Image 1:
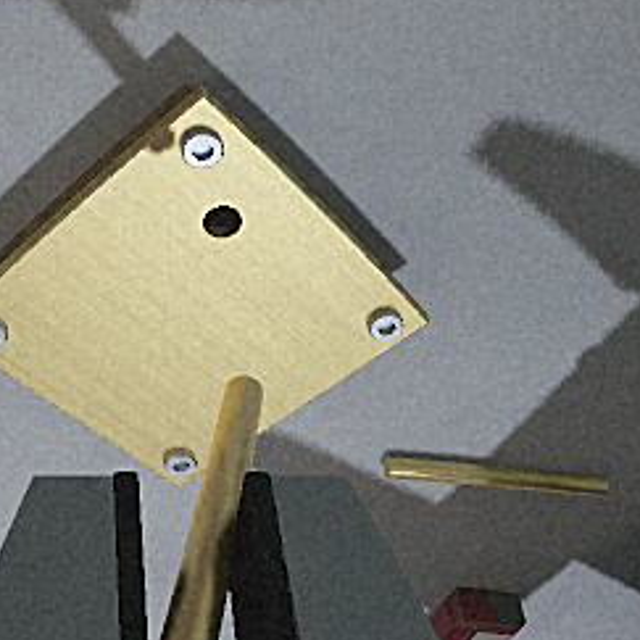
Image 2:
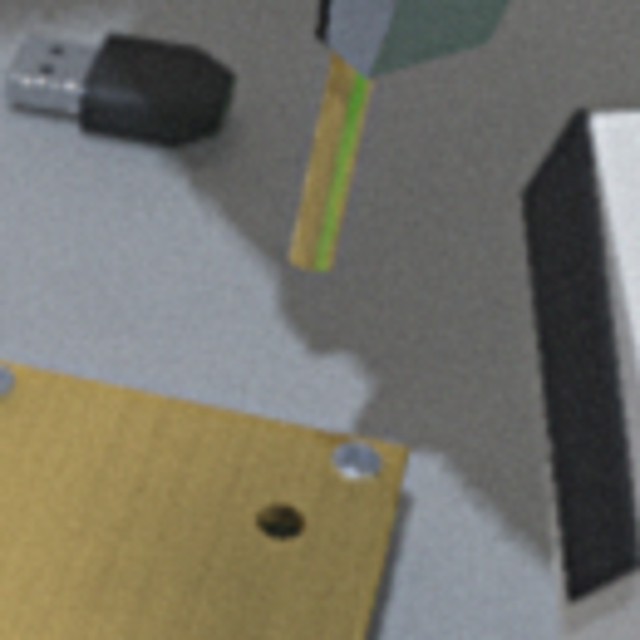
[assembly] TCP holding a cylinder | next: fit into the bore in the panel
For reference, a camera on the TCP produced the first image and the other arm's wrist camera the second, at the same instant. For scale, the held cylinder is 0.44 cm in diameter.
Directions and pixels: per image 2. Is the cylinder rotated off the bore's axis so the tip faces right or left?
Left
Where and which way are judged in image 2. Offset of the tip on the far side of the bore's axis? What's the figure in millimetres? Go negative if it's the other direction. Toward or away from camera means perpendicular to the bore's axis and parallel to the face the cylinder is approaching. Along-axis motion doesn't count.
+1.8
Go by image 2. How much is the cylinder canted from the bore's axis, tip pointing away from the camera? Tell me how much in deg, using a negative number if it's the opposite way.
-21
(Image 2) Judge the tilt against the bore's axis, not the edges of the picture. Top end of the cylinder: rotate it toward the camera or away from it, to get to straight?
Toward
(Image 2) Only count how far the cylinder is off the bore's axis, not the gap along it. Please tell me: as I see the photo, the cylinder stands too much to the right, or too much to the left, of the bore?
Too much to the left
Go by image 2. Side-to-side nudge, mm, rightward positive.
0.8 mm
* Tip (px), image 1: [244, 393]
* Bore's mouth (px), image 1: [222, 222]
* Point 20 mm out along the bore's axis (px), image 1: [242, 309]
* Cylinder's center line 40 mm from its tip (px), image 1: [193, 621]
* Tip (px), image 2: [310, 262]
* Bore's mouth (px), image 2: [281, 522]
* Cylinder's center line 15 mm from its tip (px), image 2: [341, 119]
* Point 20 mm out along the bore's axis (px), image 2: [300, 390]
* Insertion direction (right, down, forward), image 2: [0.01, 0.73, 0.68]
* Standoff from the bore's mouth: 35.8 mm
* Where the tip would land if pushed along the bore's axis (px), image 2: [275, 509]
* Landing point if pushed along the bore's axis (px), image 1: [209, 219]
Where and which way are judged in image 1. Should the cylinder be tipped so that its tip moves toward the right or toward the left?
Its tip should move toward the left.
